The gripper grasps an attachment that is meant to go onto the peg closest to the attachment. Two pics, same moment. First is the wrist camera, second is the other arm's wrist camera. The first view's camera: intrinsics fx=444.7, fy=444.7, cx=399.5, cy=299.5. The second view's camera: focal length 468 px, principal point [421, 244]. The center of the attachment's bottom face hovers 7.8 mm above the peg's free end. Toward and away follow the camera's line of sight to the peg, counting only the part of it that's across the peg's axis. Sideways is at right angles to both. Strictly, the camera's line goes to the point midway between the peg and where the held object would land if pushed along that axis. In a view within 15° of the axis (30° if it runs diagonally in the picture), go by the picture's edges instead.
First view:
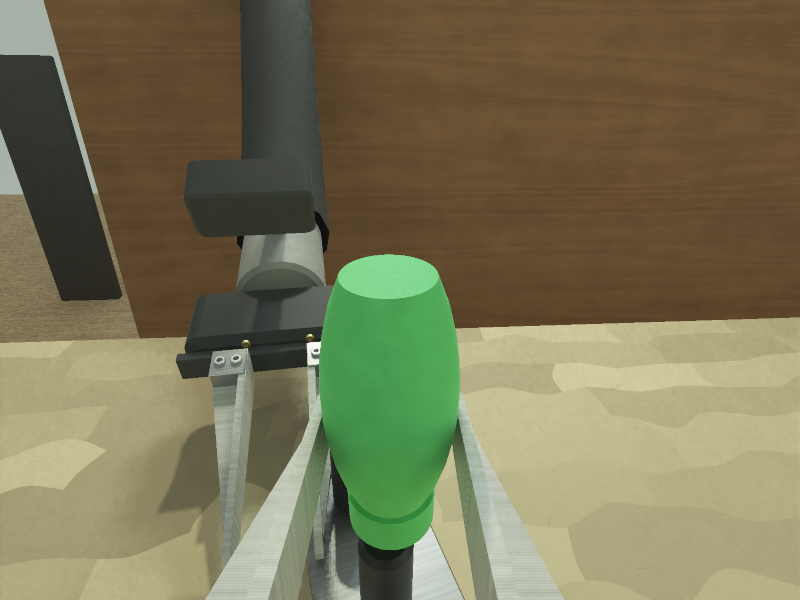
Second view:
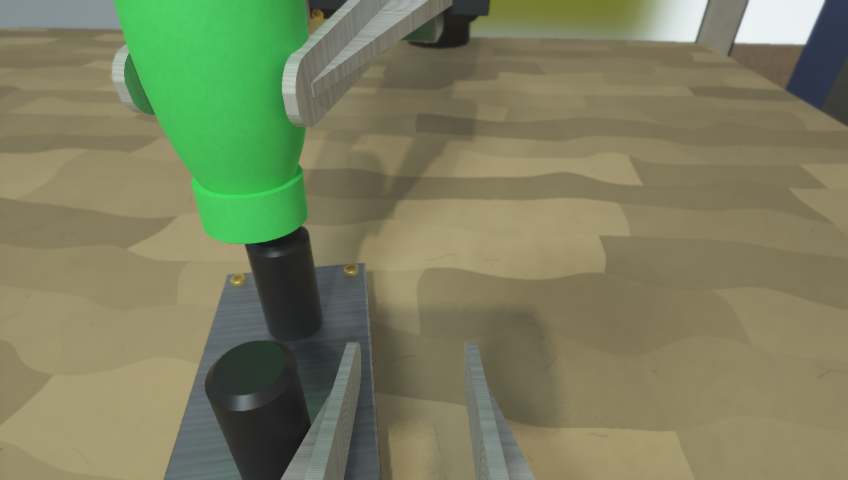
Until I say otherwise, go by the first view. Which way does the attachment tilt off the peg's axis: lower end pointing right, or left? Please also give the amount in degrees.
Right, 0.6°
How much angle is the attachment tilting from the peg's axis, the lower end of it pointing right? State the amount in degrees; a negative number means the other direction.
0.6
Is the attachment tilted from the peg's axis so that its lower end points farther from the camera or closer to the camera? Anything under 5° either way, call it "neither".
neither
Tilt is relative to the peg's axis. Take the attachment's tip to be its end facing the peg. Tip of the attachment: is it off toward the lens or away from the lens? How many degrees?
Away from the lens, 3.5°
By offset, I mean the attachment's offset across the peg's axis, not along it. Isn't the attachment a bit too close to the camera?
No
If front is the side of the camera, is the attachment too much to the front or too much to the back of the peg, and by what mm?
Too much to the back, 4.8 mm.
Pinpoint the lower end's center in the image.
[391, 509]
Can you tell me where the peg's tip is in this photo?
[385, 539]
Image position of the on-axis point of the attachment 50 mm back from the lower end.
[389, 391]
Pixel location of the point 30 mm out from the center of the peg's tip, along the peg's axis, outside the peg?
[385, 471]
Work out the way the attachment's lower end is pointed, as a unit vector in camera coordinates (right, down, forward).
[0.00, 0.87, 0.49]
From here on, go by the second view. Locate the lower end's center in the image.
[257, 218]
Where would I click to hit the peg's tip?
[276, 233]
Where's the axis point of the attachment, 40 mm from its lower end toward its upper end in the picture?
[227, 63]
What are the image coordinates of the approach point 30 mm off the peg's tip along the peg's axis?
[254, 134]
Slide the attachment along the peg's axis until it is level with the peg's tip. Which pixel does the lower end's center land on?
[262, 241]
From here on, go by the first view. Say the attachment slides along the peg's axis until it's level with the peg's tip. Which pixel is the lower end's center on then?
[391, 526]
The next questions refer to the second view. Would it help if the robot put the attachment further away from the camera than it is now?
Yes
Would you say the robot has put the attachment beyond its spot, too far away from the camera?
No
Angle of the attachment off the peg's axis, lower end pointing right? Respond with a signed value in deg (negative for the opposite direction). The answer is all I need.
-2.3
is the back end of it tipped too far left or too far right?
right
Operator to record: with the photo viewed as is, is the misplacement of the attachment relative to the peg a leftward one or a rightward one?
Leftward
